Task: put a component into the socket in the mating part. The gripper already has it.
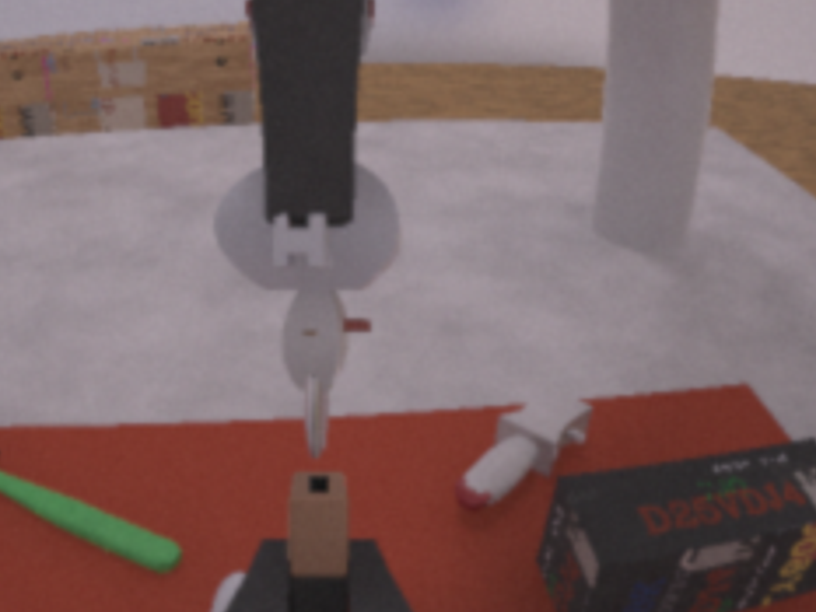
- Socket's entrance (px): (318, 483)
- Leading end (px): (317, 451)
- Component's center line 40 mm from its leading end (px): (317, 247)
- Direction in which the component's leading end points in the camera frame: [0.00, 1.00, 0.02]
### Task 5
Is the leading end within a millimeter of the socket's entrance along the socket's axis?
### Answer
No
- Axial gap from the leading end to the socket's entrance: 4.5 mm
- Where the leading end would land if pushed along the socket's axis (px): (317, 474)
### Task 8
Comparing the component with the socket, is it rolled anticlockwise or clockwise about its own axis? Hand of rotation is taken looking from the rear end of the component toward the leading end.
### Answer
Clockwise
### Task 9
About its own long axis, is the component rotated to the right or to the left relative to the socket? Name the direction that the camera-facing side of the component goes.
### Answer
Left
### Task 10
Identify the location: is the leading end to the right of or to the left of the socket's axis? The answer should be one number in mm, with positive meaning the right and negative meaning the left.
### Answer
-0.2
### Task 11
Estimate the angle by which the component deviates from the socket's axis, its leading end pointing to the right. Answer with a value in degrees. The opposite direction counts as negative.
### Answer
0
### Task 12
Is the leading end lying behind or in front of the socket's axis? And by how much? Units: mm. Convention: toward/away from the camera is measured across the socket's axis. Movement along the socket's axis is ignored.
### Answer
Can't tell exactly from this view: probably between 7.0 mm behind and 21.0 mm behind. I'd look again from closer, or from another side.
